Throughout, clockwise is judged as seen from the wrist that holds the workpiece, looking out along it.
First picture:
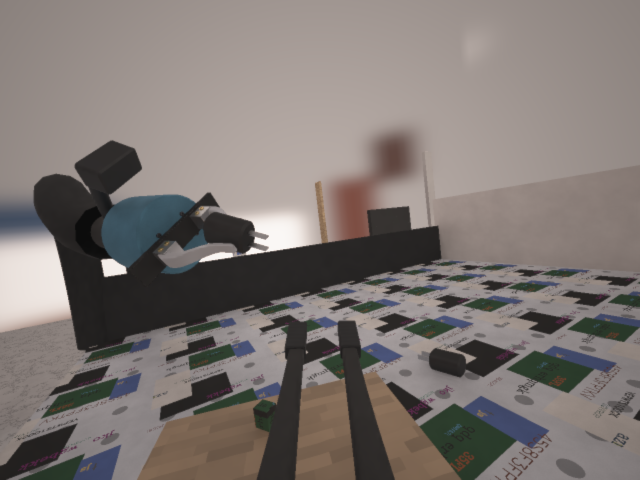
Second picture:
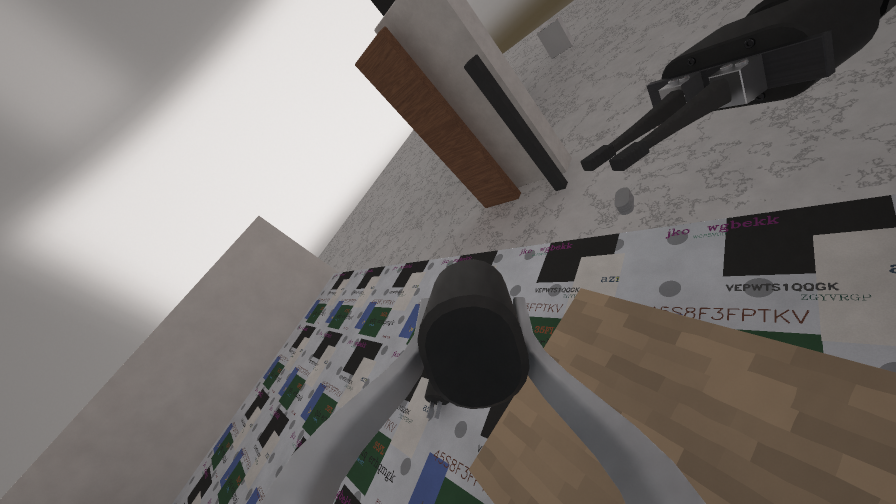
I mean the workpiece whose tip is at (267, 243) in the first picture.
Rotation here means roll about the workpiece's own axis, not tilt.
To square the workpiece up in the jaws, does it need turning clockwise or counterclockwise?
Clockwise
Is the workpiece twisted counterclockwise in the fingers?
Yes
